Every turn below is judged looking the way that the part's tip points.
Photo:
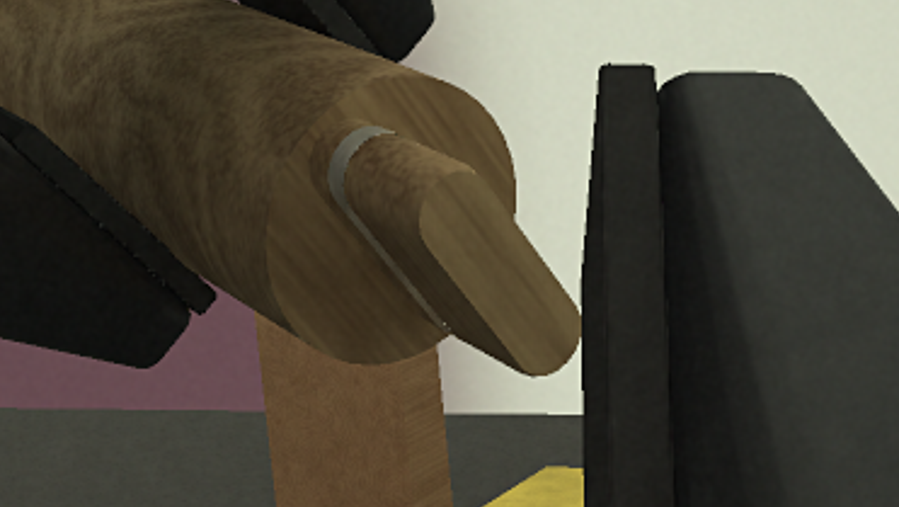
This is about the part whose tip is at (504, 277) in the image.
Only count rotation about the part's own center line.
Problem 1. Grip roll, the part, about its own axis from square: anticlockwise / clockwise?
anticlockwise
